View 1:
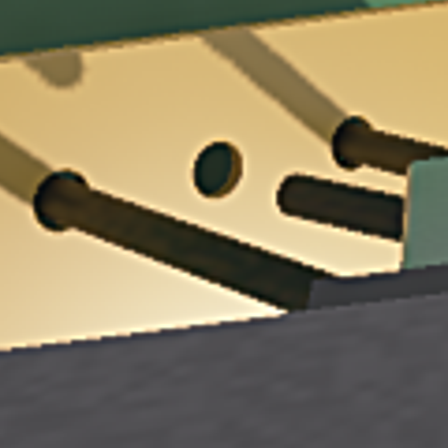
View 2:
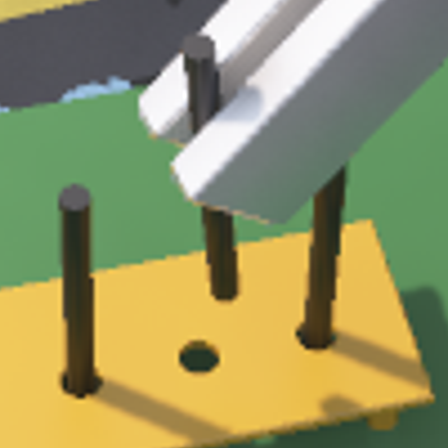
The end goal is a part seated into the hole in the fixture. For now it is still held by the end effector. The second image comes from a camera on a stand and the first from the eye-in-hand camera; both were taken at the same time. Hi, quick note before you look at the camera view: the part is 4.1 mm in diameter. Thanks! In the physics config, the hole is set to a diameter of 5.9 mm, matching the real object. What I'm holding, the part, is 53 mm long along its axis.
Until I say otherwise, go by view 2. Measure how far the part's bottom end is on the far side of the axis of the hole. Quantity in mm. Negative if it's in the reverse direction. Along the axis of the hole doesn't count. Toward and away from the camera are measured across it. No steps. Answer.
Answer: 0
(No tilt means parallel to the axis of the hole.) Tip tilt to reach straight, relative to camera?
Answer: 2° toward the camera.
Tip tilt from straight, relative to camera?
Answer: 2° away from the camera.
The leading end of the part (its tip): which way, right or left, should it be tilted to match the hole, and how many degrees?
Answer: Left, 5°
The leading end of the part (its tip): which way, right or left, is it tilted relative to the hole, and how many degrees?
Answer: Right, 5°
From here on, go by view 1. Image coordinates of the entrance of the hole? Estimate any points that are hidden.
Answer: (218, 170)
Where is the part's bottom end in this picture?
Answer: (293, 194)
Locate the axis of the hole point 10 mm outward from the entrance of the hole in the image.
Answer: (276, 188)
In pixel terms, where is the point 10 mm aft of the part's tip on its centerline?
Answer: (368, 211)
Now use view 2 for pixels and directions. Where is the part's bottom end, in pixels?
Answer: (225, 290)
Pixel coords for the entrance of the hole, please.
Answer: (199, 357)
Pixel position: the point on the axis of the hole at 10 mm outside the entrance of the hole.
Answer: (201, 316)
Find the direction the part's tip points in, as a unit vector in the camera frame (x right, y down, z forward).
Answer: [0.04, 0.49, 0.87]
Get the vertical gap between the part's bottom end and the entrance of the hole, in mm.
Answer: 17 mm
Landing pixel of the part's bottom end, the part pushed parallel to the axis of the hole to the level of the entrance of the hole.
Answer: (222, 359)
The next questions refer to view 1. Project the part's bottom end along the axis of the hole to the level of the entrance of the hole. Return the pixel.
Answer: (192, 163)
